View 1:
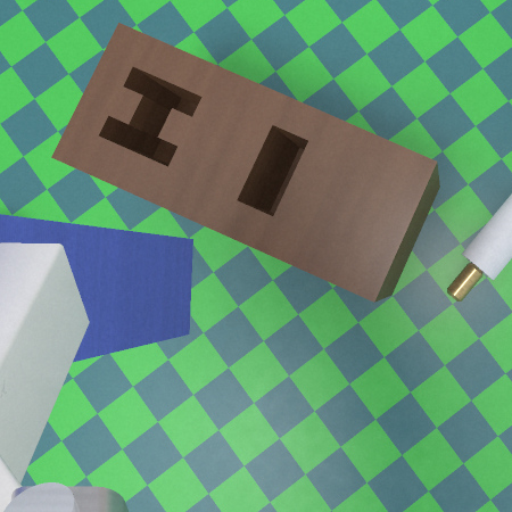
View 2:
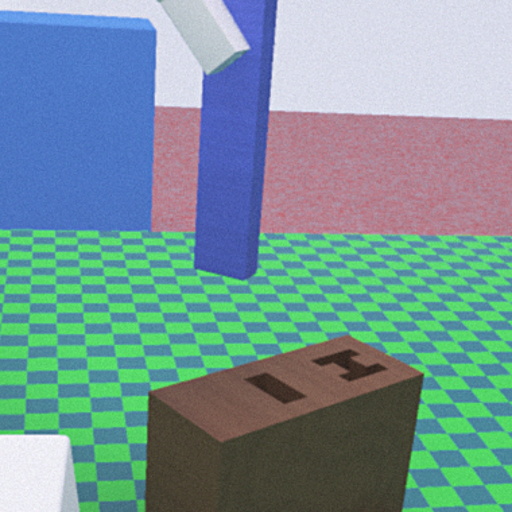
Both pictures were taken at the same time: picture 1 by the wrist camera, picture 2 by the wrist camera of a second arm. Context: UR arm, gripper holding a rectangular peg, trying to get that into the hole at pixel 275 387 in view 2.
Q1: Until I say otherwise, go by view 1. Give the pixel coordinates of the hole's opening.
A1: [272, 170]

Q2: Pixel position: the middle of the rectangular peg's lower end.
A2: [171, 286]

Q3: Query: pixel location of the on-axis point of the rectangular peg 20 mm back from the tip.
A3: [127, 288]

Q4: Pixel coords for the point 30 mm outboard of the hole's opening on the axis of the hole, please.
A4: [236, 149]

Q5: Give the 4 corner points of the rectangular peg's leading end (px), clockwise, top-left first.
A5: [155, 242], [191, 242], [187, 330], [151, 330]

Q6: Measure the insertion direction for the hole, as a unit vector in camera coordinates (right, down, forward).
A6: [0.00, 0.11, 0.99]

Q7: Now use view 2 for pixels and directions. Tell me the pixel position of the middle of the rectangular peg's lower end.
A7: [224, 272]

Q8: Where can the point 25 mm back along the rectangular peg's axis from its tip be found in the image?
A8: [229, 192]

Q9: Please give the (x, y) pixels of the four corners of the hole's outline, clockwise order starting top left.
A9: [243, 379], [266, 372], [307, 396], [284, 404]

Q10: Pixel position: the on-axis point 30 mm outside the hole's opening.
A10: [283, 293]

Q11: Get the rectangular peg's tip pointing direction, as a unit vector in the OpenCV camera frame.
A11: [-0.08, 0.90, 0.42]

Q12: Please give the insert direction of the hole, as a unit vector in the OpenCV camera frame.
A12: [-0.08, 0.90, 0.42]

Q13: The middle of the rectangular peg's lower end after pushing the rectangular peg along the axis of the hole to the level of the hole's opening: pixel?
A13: [219, 352]

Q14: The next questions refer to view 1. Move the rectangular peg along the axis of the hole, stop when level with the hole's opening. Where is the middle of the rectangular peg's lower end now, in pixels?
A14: [214, 284]

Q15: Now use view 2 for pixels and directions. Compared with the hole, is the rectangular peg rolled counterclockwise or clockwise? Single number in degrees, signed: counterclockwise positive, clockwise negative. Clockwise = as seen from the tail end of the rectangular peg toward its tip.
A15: 24

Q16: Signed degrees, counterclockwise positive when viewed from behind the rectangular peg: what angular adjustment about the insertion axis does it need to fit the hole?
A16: -24

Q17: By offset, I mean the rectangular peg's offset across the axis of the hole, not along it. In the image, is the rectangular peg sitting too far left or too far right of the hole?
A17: Left

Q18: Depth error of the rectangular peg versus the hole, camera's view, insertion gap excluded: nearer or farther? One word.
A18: farther

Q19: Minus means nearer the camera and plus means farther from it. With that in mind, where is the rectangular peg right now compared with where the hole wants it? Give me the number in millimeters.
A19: +22.1 mm
